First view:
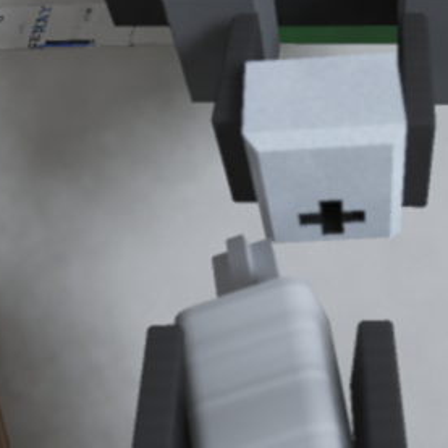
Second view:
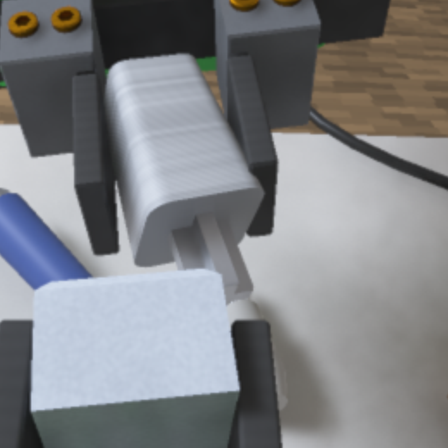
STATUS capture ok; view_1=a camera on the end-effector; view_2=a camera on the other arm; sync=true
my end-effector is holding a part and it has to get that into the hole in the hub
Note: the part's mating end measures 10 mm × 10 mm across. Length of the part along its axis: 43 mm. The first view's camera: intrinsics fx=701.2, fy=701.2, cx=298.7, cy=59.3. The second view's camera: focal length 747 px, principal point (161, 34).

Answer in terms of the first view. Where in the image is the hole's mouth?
(331, 217)
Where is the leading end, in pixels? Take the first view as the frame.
(243, 251)
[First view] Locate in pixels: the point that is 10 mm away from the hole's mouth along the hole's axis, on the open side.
(335, 275)
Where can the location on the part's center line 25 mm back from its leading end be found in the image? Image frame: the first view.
(271, 410)
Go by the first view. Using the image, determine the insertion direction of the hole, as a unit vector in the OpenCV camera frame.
[-0.02, -0.73, 0.69]
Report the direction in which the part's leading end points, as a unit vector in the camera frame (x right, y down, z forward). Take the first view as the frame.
[-0.21, -0.67, 0.71]
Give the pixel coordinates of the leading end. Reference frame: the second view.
(223, 300)
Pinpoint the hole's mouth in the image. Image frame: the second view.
(131, 337)
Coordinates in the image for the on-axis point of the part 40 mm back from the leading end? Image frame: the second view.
(151, 99)
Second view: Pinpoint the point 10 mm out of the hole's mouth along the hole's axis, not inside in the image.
(127, 273)
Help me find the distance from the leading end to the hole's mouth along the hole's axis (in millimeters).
4.7 mm
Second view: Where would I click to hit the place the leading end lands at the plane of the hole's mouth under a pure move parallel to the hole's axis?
(227, 330)
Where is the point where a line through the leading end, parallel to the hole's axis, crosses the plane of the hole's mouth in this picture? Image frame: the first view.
(244, 225)
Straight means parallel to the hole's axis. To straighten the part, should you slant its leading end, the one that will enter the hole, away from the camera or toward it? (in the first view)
toward
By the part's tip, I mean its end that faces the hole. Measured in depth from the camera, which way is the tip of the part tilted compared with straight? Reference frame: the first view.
Away from the camera
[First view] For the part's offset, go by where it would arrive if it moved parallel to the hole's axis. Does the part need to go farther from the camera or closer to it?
Closer to the camera, by 2.0 mm.
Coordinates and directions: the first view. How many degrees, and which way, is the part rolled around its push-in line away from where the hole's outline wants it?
9.5° counterclockwise.
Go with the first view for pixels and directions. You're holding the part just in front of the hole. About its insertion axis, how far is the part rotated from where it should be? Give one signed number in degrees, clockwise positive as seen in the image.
-9.5°
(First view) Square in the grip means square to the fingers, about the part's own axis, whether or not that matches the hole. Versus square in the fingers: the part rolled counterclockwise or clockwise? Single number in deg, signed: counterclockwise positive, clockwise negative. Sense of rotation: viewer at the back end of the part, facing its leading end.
13.8
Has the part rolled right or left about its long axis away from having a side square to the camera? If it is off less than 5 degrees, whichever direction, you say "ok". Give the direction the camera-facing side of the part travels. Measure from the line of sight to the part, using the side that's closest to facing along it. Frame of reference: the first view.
Left
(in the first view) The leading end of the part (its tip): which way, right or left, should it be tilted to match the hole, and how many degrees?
Right, 10.9°
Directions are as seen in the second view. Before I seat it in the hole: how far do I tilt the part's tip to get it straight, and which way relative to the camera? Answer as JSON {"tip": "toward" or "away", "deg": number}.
{"tip": "toward", "deg": 3.3}
